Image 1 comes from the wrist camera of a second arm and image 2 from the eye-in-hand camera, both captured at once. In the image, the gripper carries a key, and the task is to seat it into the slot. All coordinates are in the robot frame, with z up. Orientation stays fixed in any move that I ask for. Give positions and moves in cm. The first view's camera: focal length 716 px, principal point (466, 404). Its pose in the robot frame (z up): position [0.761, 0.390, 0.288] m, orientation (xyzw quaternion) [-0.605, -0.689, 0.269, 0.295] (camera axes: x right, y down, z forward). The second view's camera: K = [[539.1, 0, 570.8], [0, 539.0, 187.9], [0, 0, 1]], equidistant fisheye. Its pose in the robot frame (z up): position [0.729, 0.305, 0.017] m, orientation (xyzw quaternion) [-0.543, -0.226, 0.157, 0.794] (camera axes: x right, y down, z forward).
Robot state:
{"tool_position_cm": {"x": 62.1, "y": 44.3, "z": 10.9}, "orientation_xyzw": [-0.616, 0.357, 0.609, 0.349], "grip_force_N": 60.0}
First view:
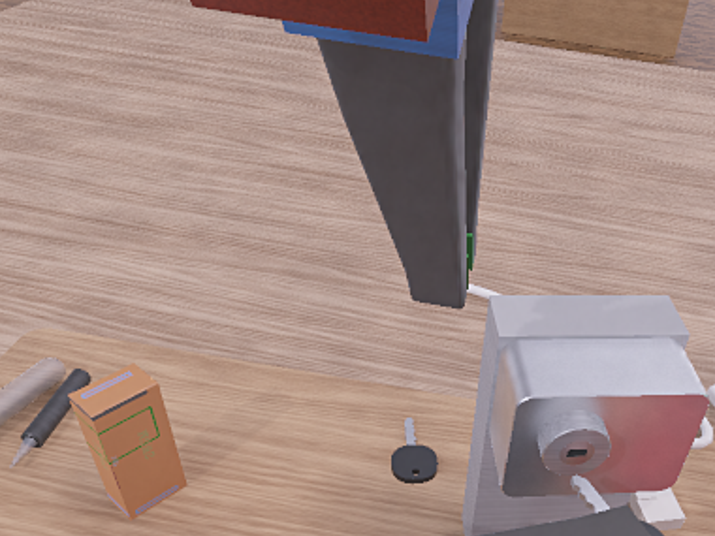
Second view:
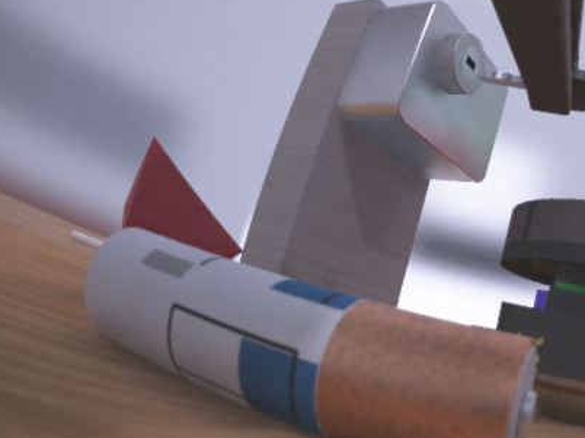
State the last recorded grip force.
60.0 N
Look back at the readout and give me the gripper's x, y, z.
{"x": 62.1, "y": 44.3, "z": 10.9}
